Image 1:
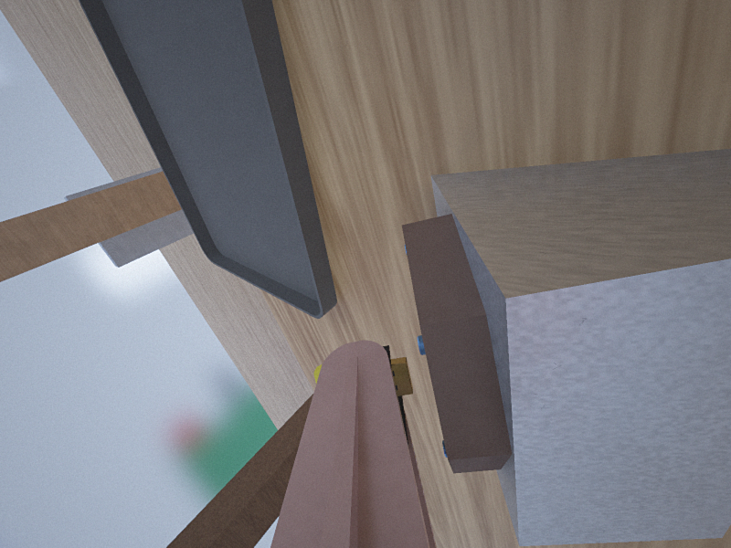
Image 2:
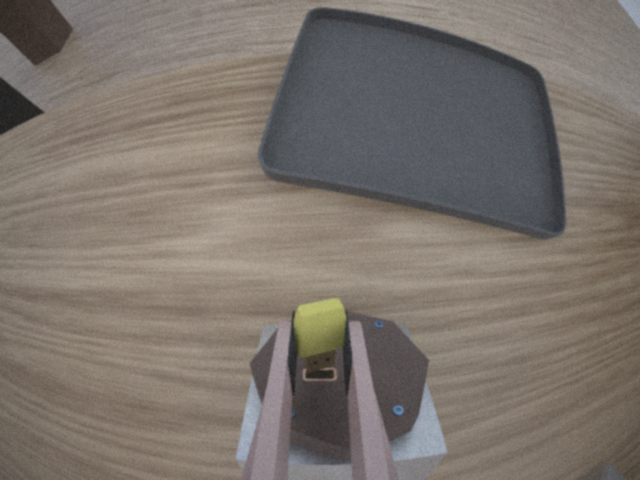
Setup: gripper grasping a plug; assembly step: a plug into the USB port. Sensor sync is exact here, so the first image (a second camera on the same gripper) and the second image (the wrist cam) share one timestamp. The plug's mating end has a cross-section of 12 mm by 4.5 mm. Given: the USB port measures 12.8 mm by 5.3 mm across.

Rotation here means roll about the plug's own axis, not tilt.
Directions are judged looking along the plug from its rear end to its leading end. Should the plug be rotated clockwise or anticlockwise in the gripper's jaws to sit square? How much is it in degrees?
Clockwise, 20°
